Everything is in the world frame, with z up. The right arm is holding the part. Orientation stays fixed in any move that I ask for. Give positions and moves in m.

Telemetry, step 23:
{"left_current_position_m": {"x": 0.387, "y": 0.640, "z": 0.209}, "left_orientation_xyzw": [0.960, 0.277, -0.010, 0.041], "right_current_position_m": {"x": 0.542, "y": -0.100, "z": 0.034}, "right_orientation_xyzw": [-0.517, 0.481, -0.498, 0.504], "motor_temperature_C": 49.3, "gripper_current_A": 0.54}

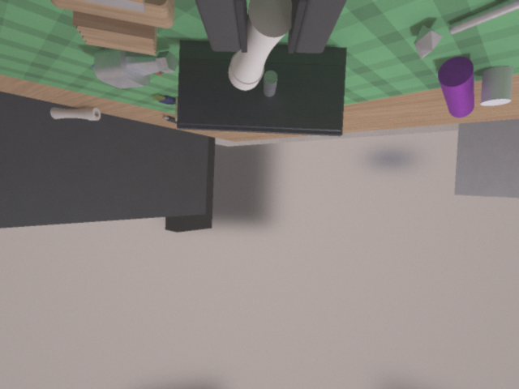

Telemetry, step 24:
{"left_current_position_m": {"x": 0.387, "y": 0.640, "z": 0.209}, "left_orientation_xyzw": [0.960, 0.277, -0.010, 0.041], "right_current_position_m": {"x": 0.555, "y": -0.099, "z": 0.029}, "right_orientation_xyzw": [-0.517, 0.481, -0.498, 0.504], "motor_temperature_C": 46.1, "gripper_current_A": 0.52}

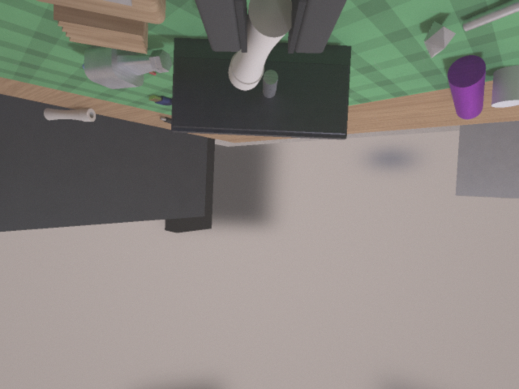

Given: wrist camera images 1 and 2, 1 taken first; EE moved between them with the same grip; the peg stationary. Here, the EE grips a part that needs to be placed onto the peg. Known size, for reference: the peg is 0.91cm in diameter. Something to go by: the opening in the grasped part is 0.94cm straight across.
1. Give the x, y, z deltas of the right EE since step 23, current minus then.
{"x": 0.013, "y": 0.001, "z": -0.005}
